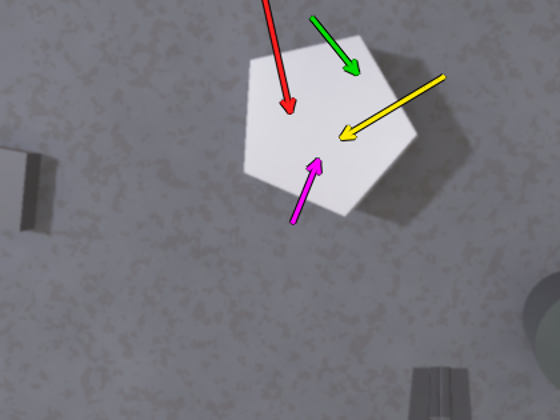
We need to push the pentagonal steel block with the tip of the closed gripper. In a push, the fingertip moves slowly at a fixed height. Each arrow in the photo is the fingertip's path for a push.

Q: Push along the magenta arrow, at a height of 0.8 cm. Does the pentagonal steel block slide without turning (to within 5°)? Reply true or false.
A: true
